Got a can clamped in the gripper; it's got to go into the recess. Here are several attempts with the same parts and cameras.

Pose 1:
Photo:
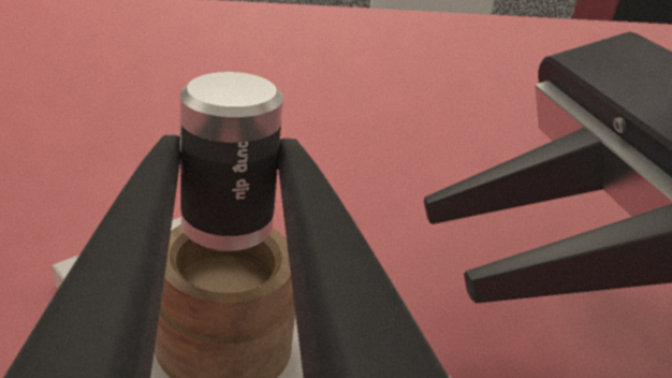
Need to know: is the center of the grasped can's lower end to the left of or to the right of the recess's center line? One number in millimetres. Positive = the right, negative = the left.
0.0
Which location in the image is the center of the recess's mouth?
(225, 254)
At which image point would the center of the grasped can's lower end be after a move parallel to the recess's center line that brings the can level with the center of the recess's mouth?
(225, 254)
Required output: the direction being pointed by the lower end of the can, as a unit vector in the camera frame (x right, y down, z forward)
[-0.03, 0.88, 0.48]

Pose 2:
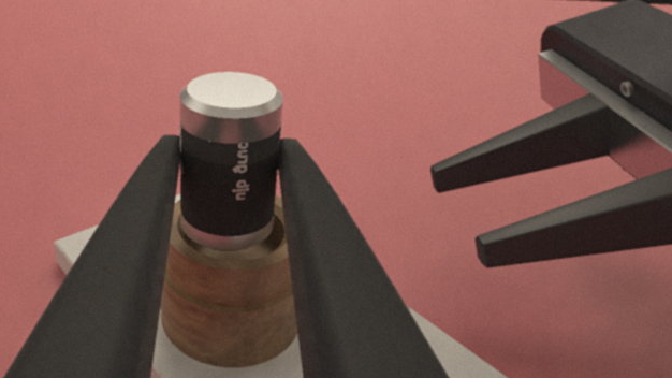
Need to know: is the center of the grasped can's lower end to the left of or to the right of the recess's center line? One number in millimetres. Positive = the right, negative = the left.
-2.3
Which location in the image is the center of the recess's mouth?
(234, 223)
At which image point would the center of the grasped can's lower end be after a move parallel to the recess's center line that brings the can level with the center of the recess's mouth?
(226, 226)
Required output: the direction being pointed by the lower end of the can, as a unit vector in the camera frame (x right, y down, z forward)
[-0.03, 0.87, 0.49]

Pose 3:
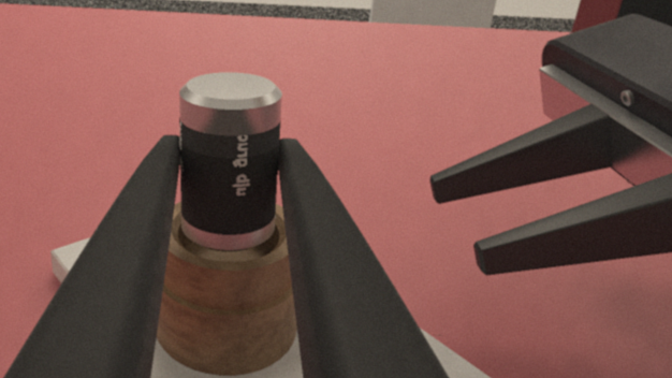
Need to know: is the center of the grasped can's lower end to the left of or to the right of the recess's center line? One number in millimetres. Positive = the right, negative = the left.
-0.3
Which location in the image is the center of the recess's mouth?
(228, 227)
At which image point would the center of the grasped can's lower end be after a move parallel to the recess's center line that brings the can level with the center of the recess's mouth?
(227, 231)
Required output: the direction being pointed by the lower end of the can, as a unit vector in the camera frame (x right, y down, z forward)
[-0.02, 0.91, 0.40]

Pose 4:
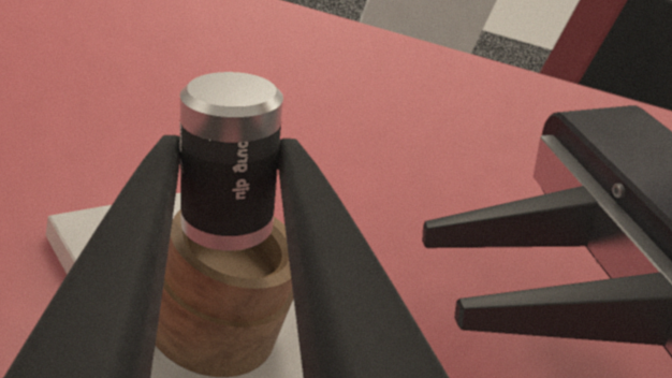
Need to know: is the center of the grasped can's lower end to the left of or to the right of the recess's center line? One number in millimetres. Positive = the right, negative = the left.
-4.2
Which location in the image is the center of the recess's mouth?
(236, 239)
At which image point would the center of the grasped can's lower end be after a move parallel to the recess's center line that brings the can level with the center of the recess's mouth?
(220, 246)
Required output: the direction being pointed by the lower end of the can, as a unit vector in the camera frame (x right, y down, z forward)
[-0.03, 0.88, 0.48]
